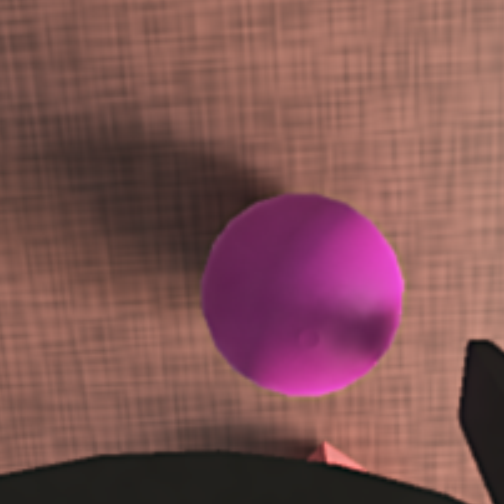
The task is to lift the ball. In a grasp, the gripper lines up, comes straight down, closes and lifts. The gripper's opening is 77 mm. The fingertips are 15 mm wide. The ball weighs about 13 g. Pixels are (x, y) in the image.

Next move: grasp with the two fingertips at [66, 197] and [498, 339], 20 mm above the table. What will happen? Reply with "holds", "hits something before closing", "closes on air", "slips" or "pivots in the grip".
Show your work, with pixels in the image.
Way in: clear.
The fingers overlap it by 14 mm from their tips.
Width at the pads: 33 mm
Once gripped, the pads press on it about 10° from head-on.
Weight: about 13 g
Center of mass: [300, 293], 4 mm horizontally from the middle of where it's gripped
The pads can hold that.
Answer: holds
